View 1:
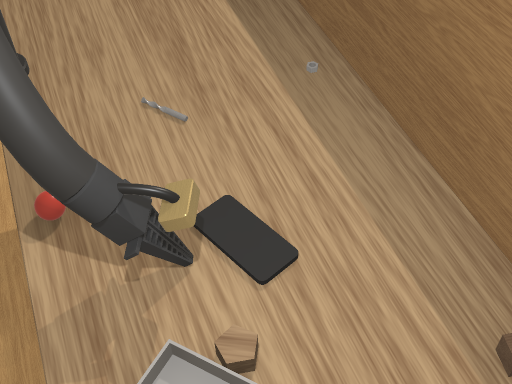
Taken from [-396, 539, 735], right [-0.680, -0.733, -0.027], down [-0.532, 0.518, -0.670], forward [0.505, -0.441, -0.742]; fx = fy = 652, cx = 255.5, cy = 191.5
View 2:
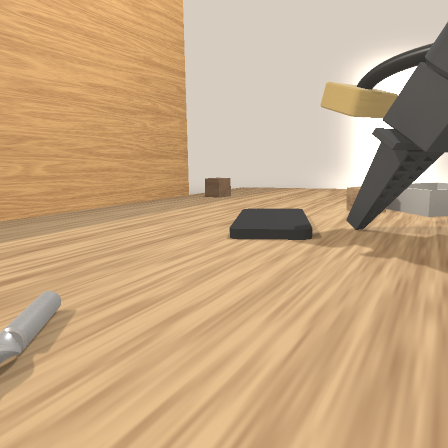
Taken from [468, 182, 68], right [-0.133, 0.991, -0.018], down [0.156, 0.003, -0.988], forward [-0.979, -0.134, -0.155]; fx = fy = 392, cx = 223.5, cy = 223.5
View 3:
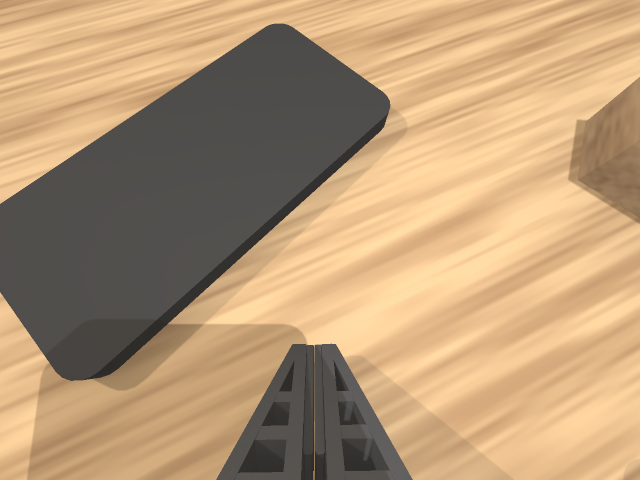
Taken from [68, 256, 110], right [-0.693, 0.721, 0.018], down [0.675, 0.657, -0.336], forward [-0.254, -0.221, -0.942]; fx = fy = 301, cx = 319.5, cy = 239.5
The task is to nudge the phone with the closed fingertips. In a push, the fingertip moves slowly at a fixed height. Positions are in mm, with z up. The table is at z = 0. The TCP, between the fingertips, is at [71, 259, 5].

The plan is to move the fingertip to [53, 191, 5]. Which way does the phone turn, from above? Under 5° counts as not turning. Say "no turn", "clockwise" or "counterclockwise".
no turn

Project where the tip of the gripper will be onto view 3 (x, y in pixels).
[221, 193]

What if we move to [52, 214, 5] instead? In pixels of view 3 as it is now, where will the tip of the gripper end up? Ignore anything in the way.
[262, 232]

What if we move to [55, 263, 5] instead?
[356, 333]
